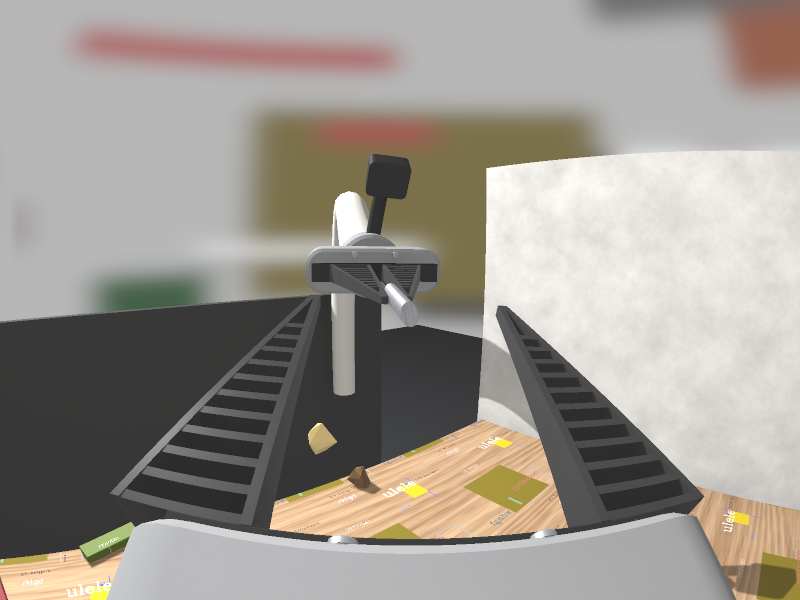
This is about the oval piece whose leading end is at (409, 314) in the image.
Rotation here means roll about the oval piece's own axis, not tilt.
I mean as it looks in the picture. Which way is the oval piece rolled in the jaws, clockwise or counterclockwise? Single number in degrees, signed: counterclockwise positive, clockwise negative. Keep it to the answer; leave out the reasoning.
13.8

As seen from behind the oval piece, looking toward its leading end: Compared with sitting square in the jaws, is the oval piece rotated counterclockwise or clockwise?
Clockwise

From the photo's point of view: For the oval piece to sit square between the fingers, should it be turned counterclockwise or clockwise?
Clockwise

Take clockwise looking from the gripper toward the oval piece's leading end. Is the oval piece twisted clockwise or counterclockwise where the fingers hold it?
Clockwise
